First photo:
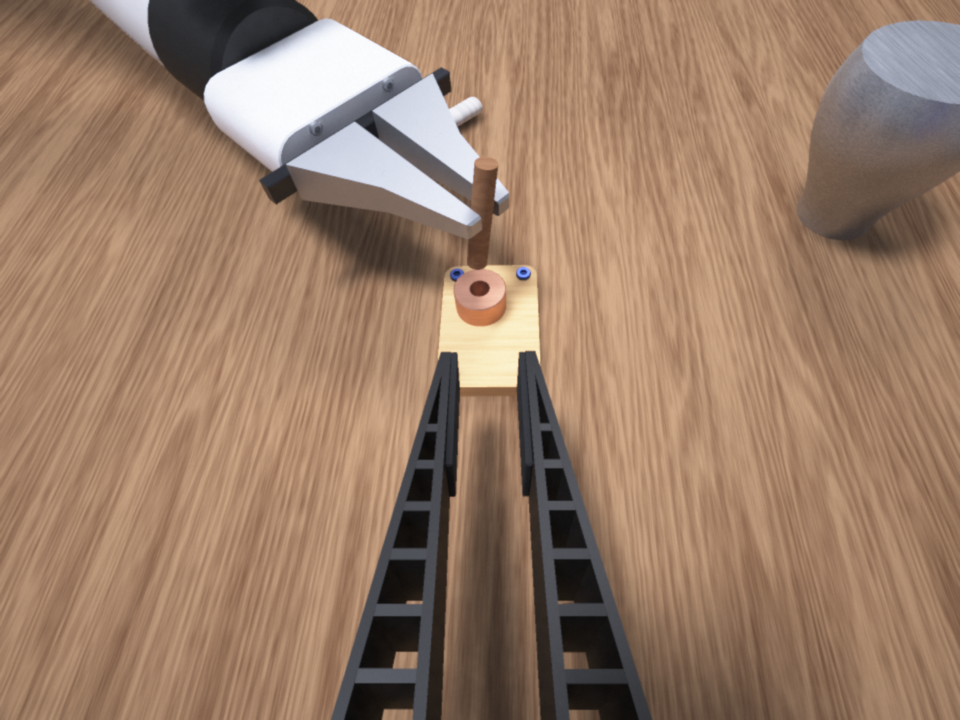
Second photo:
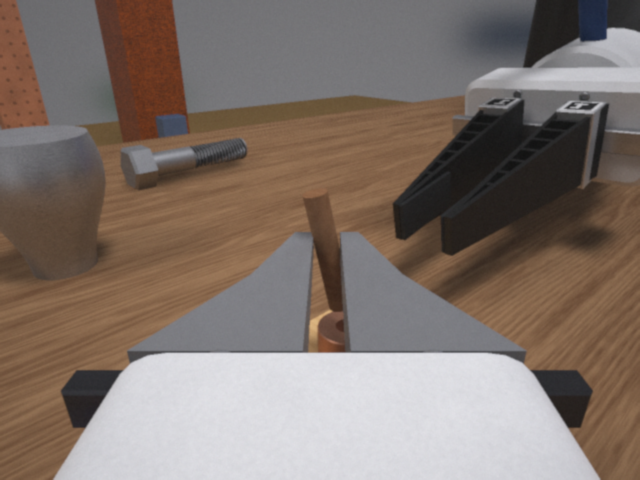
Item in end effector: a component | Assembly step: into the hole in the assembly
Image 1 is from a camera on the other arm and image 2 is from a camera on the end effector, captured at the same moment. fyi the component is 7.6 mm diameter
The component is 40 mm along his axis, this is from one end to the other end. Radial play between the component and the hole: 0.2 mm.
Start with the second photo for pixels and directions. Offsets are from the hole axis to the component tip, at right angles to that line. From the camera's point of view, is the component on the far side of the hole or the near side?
The near side

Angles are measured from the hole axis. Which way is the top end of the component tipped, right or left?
It's tipped left.

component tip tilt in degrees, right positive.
11

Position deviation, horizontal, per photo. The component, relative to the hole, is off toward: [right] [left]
Left

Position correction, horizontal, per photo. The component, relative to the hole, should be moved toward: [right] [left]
Right
